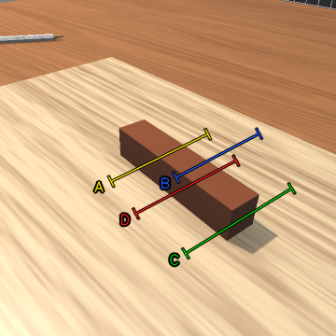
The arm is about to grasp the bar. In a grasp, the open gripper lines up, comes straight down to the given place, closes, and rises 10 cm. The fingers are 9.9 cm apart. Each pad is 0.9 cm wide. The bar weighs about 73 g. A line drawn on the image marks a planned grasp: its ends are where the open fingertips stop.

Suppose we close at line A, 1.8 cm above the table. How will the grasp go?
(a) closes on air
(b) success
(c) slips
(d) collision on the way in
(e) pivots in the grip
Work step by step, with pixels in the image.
Open fingertips: (111, 181) and (207, 134)
Way in: clear.
The fingers overlap it by 0.8 cm from their tips.
Width at the pads: 2.5 cm
Once gripped, the pads press on it head-on.
Weight: about 73 g
Center of mass: (180, 171), 1.8 cm horizontally from the middle of where it's gripped
The pads can hold that.
Answer: b
